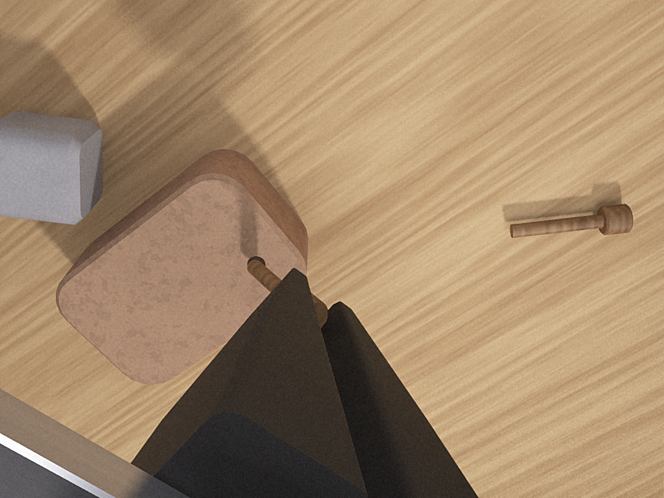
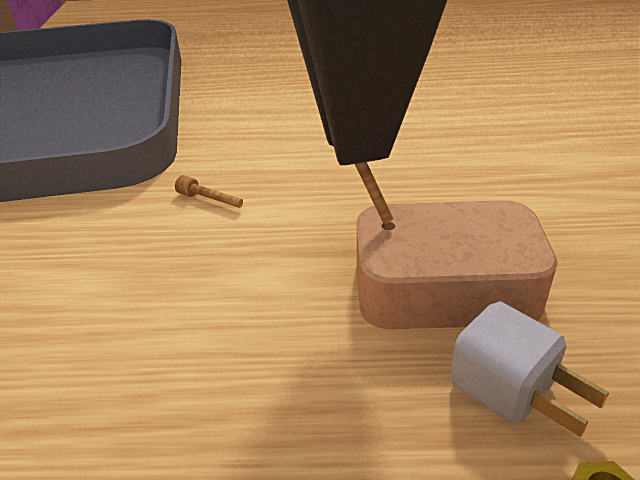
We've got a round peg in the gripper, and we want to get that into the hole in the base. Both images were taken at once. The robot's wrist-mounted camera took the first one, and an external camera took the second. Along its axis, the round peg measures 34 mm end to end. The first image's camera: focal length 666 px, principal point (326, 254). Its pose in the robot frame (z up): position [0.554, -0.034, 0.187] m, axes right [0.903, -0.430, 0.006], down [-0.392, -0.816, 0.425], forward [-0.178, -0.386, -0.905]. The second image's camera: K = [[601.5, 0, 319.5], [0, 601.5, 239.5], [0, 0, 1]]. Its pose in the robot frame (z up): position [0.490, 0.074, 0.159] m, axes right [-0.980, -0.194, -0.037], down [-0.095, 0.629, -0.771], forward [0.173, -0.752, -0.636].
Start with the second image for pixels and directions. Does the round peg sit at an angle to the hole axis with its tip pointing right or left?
right
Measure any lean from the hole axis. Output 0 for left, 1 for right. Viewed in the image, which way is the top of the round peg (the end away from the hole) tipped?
0
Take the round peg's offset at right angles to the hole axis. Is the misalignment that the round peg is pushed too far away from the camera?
No
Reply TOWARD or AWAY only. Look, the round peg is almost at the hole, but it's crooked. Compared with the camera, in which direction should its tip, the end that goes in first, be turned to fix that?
AWAY
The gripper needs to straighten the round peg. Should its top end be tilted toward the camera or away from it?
toward
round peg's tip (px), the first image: (254, 267)
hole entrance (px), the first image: (256, 264)
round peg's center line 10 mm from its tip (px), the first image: (269, 280)
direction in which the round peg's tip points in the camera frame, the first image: [-0.47, -0.32, 0.82]
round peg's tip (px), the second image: (388, 220)
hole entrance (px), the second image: (388, 225)
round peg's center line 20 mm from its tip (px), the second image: (364, 172)
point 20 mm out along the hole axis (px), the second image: (390, 179)
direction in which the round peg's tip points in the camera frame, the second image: [0.44, 0.82, 0.37]
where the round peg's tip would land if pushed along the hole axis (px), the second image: (387, 227)
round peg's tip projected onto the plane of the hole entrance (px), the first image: (255, 261)
